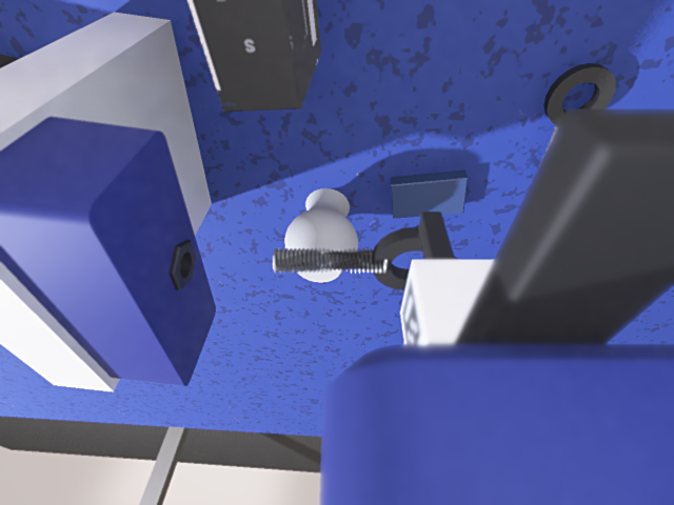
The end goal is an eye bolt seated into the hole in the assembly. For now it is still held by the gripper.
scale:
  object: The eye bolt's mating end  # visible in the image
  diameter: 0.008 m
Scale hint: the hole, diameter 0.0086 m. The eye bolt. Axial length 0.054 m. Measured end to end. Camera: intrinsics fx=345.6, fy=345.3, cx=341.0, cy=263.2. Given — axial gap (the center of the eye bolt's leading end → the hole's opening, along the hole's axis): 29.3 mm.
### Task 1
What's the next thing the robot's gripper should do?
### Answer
Tilt the eye bolt's rear end 7.1° down in the image, pivoting on its leading end. Shift the eye bolt 5 mm down in the image and 6 mm farther from the camera. Then push it straight in.

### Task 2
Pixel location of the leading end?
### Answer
(275, 260)

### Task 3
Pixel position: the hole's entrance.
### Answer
(186, 264)

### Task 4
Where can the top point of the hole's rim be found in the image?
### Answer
(188, 251)

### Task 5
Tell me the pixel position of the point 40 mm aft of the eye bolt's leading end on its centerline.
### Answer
(405, 260)

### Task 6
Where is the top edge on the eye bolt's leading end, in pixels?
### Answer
(275, 248)

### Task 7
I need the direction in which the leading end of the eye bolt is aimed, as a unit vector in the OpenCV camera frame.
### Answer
[-1.00, 0.00, 0.00]

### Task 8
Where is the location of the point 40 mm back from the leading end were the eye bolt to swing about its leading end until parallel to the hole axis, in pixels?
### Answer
(403, 276)

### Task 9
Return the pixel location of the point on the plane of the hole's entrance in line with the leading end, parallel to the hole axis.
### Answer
(179, 248)
